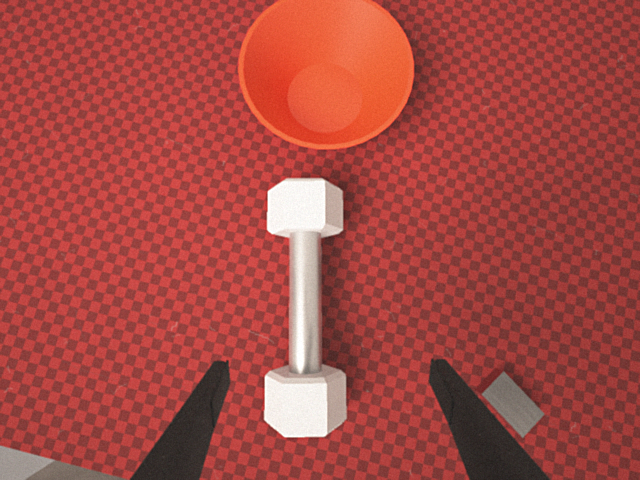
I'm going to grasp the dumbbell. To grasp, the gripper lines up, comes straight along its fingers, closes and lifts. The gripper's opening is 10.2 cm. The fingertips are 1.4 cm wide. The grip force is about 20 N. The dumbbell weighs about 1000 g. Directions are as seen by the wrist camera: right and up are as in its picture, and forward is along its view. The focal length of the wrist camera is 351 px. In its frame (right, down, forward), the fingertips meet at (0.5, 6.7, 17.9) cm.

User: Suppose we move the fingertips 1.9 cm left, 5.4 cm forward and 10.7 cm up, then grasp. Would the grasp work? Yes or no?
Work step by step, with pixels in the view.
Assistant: Open fingertips: (222, 179) and (376, 179)
Their height above the table: 6.4 cm
Way in: clear.
Between the pads: nothing. They close 1.2 cm short of it.
Answer: No
